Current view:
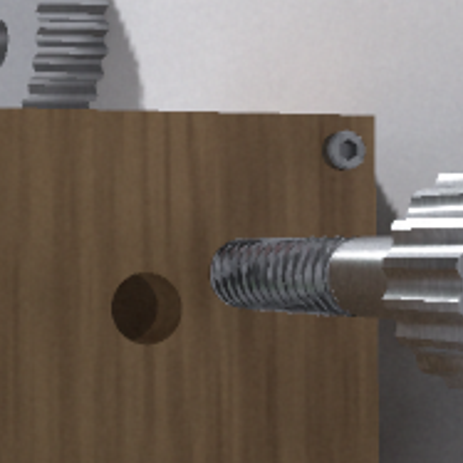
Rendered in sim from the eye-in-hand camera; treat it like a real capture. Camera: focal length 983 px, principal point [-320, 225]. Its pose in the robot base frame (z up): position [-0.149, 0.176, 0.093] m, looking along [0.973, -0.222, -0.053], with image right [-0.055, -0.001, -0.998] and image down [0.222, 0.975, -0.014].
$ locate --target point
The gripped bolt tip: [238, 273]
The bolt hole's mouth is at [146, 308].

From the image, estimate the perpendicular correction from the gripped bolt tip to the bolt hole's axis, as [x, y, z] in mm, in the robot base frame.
[1.0, 5.2, 9.6]
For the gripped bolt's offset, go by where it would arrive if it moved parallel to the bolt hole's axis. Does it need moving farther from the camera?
No.
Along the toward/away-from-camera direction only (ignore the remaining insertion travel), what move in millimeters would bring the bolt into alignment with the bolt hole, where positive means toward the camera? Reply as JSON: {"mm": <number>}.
{"mm": 9.3}
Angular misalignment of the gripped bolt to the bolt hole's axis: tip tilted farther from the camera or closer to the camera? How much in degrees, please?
6° closer
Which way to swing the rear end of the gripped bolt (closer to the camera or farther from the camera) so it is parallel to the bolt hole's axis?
closer
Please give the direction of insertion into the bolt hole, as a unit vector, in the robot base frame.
[0.98, -0.19, 0.00]
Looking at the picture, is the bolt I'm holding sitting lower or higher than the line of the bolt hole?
higher
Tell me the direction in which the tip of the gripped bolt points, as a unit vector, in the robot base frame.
[0.98, -0.19, 0.10]
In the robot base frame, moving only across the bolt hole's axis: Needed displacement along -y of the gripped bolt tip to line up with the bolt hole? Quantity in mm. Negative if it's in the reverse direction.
-5.2
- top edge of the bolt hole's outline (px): [148, 272]
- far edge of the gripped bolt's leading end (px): [268, 275]
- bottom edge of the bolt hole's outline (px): [145, 344]
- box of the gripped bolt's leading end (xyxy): [207, 239, 268, 307]
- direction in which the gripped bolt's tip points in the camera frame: [-0.15, 0.03, 0.99]
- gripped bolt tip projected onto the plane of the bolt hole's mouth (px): [209, 272]
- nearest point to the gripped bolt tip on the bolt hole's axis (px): [172, 310]
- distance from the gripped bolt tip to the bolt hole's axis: 11.0 mm
